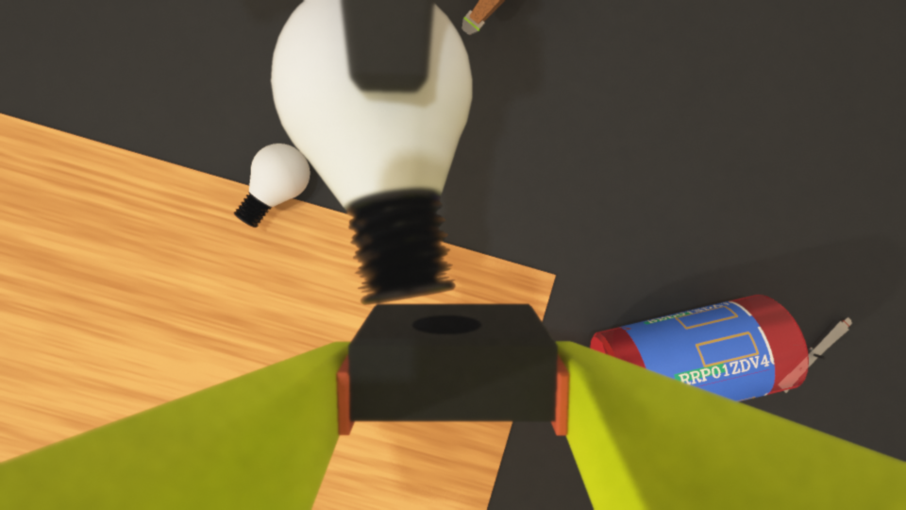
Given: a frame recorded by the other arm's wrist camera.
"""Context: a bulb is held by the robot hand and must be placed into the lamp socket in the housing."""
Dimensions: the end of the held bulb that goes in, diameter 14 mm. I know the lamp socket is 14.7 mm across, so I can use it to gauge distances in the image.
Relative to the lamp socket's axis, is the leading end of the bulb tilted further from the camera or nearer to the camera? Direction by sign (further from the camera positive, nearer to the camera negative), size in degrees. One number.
-14
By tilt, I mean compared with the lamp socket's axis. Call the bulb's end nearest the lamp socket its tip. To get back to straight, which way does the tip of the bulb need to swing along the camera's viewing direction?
Away from the camera
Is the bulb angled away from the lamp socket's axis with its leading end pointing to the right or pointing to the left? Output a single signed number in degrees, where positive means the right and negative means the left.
9
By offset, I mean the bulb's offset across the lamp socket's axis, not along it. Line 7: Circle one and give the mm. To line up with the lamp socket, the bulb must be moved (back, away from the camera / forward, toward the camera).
Back, away from the camera, 32 mm
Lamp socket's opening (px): (446, 324)
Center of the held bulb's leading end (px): (409, 297)
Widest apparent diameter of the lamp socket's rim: 70 px
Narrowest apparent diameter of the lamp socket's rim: 19 px
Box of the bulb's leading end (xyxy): [361, 288, 455, 305]
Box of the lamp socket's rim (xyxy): [411, 315, 481, 334]
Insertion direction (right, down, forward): [0.00, 0.99, 0.14]
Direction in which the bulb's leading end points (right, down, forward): [0.17, 0.98, -0.10]
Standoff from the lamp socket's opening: 13 mm
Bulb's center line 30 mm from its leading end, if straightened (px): (406, 76)
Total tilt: 17°
